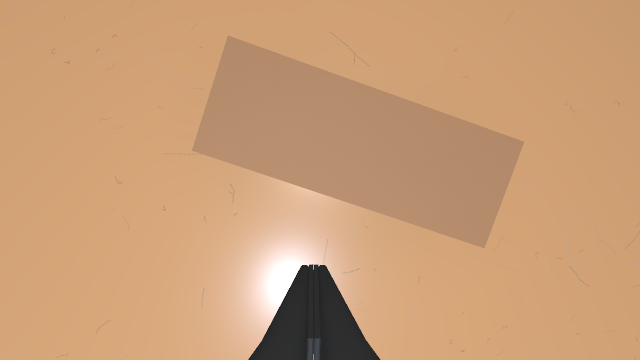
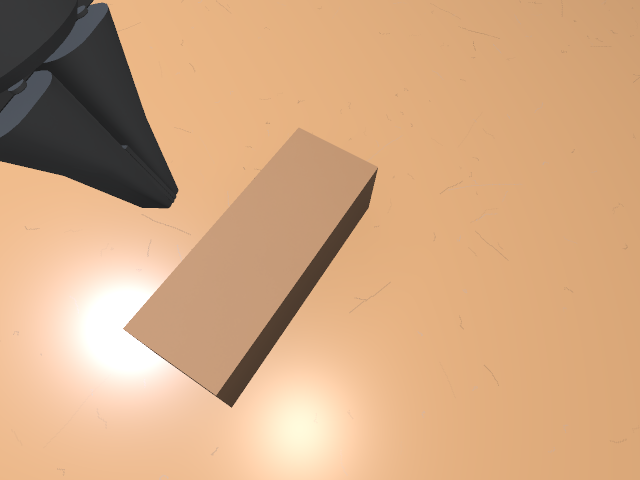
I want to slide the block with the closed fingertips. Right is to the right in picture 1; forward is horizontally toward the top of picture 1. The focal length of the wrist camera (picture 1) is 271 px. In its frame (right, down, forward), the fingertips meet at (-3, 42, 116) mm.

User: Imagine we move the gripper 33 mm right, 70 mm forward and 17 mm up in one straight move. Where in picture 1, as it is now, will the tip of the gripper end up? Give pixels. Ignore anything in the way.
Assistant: (408, 105)

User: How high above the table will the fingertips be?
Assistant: 32 mm

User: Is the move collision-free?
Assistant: No.

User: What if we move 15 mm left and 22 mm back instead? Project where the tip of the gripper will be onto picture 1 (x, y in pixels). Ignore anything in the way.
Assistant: (278, 329)

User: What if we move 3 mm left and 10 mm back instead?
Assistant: (305, 303)

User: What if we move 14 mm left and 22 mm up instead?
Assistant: (274, 306)
